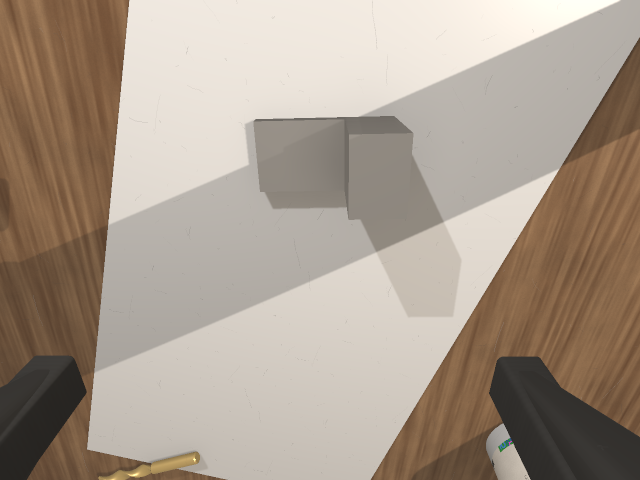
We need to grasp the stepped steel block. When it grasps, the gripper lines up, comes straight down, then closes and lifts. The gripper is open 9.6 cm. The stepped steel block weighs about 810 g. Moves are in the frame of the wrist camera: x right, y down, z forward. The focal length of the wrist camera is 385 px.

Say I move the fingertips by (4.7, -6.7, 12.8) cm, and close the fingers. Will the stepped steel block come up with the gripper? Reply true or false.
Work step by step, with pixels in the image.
Open fingertips: (303, 178) and (472, 176)
Their height above the table: 3.6 cm
Way in: clear.
The fingers overlap it by 2.3 cm from their tips.
Width at the pads: 3.1 cm
Once gripped, the pads press on it head-on.
Weight: about 810 g
Center of mass: (355, 161), 1.2 cm horizontally from the middle of where it's gripped
The pads can hold that.
Answer: true
